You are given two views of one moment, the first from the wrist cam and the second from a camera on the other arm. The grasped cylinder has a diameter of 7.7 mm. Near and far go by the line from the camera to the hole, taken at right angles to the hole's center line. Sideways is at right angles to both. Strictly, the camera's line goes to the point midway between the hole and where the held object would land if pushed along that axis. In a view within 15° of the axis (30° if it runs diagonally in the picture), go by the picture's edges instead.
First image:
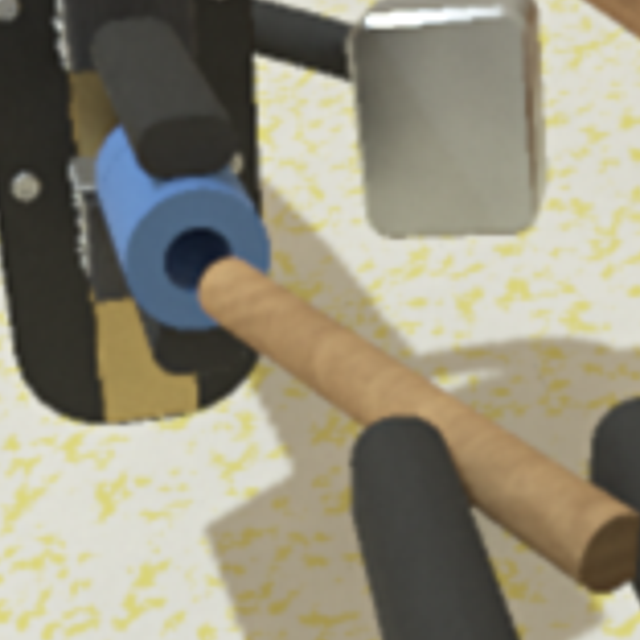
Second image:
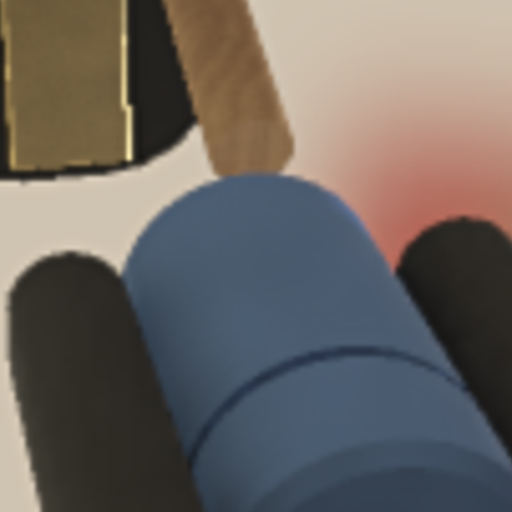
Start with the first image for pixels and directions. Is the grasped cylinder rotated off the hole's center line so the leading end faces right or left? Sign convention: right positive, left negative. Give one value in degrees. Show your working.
Leading end at (227, 289)
50 mm back along its center line: (475, 458)
If it were straight, that would be at (326, 497)
The difference has a component of 153.7 px right
At about 10.77 px/mm, that's 153.7 / 10.77 = 14.3 mm
Its back end leans asin(14.3 / 50) = 17° that way, so its leading end points left
=> -17
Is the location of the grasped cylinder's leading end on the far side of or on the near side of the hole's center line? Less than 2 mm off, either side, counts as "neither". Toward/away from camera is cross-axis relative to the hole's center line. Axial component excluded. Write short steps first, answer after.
The first image: leading end at (227, 289), hole at (198, 260)
The second image: leading end at (251, 152), hole at (247, 288)
Let g be the gap along the axis, d the offset away from the first image's camera, and s the offset to the right in the first image
s ≈ 1.8 mm
In the first image it looks 4.6 mm out along the axis: 0.4 g + 0.92 d - 0.01 s = 4.6
In the second image it looks 5.5 mm across the axis (right is positive): -0.75 d + 0.66 s = 5.5
Solving: g = 24.8 mm, d = -5.7 mm
=> Near side
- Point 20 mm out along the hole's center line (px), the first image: (225, 318)
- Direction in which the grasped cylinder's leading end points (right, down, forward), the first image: [-0.46, -0.38, 0.81]
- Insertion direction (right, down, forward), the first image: [-0.17, -0.44, 0.88]
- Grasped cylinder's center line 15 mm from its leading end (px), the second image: (219, 47)
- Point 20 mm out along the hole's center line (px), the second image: (196, 179)
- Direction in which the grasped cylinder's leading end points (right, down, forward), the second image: [0.06, 0.69, -0.72]
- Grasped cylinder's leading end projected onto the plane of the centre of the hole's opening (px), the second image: (323, 284)
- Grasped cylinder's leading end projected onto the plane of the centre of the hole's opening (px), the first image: (194, 218)
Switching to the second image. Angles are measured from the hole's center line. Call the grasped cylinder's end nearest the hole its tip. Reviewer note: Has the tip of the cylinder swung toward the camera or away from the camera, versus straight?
The tip has swung 16° away from the camera.
